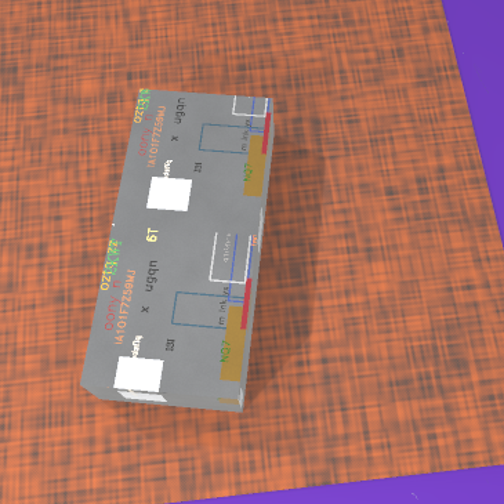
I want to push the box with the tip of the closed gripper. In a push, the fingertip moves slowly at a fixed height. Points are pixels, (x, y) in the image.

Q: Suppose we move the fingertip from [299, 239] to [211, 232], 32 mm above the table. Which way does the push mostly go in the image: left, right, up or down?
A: left

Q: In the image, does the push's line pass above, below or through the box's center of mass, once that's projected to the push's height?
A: Through it

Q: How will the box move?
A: It slides along with almost no turn.
